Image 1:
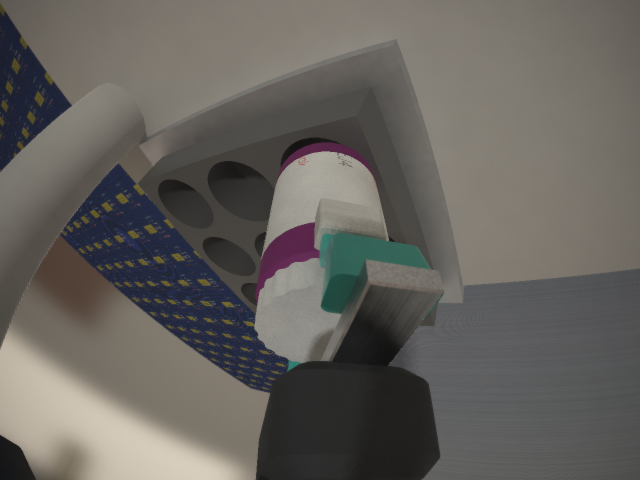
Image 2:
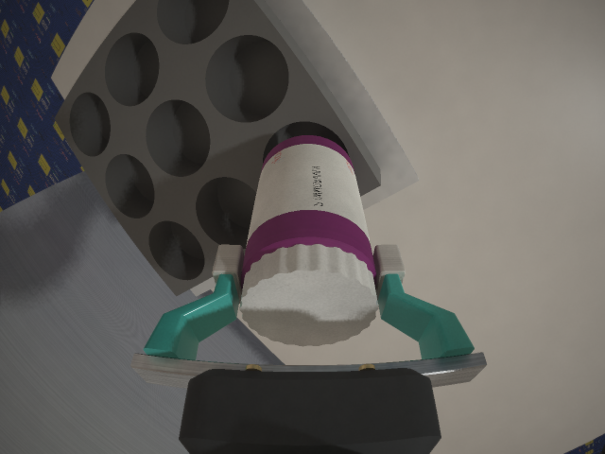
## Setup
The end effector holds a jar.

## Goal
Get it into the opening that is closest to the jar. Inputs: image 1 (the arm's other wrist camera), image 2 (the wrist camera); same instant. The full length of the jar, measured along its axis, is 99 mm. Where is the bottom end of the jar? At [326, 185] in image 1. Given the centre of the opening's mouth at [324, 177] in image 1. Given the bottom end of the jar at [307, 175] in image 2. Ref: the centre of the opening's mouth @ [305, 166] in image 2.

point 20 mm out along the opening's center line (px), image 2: [298, 174]
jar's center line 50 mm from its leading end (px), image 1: [326, 242]
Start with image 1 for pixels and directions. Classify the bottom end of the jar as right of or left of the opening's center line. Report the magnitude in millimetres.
right, 2.8 mm
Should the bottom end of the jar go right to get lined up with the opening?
no
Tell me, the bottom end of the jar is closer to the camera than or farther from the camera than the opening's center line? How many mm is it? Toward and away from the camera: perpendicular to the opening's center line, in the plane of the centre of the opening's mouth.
closer, 4.0 mm
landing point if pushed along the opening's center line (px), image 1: [330, 175]
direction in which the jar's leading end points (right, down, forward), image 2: [0.00, -0.67, 0.75]
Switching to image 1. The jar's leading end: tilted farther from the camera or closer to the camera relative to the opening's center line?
farther
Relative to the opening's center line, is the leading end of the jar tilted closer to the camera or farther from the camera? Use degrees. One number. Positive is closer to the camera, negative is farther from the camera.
-15
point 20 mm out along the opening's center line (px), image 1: [313, 199]
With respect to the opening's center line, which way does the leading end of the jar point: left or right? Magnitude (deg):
left, 13 degrees
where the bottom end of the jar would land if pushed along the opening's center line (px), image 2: [310, 171]
